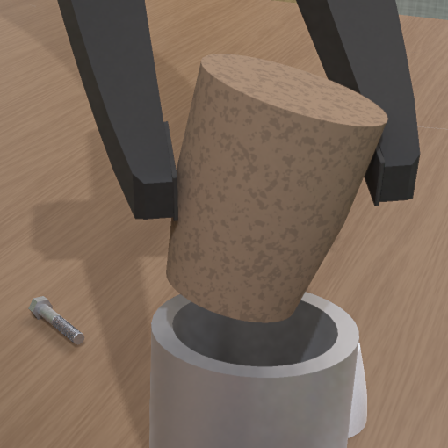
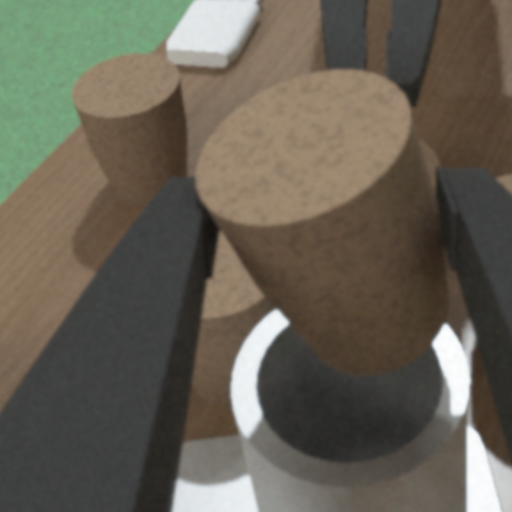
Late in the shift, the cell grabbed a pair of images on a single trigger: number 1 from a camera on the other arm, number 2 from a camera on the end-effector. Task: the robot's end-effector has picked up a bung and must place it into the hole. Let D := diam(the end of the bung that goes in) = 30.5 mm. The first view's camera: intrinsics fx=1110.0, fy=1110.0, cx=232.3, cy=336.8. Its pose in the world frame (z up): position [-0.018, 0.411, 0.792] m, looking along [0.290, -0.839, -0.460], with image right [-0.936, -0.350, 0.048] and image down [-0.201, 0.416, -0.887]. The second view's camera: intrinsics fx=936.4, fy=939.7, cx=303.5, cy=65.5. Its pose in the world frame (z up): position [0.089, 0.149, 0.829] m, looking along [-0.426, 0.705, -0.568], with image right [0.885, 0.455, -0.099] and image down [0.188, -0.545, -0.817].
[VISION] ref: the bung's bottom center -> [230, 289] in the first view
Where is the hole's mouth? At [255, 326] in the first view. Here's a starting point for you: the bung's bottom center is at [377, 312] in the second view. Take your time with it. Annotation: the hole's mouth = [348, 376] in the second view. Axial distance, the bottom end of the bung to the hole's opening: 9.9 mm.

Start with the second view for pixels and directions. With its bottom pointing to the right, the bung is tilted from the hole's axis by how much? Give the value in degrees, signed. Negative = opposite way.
14
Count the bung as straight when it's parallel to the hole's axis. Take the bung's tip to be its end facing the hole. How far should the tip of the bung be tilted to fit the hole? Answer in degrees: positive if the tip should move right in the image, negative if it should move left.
-14°
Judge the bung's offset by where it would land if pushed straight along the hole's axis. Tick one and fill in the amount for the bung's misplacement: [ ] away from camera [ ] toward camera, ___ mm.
Away from camera, 4.4 mm
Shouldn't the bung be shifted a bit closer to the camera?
Yes
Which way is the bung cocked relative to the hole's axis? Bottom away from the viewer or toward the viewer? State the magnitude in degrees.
Toward, 1 degree
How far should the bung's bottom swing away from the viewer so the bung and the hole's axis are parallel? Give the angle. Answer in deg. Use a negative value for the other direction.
1
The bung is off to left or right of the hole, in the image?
Right
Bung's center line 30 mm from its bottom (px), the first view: [280, 132]
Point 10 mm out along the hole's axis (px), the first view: [258, 278]
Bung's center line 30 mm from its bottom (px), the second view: [318, 180]
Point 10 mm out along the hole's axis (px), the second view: [344, 336]
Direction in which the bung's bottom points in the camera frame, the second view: [0.33, 0.78, 0.53]
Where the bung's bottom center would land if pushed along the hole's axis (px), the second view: [380, 351]
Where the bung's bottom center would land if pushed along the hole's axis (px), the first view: [228, 338]
